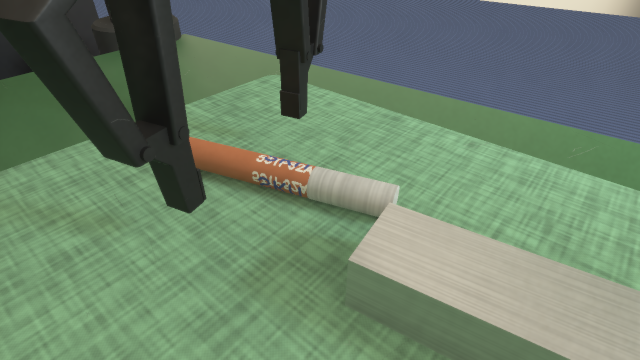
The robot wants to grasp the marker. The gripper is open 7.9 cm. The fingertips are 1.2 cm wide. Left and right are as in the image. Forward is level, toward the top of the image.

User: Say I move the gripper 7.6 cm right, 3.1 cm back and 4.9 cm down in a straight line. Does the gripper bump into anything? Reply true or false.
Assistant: true
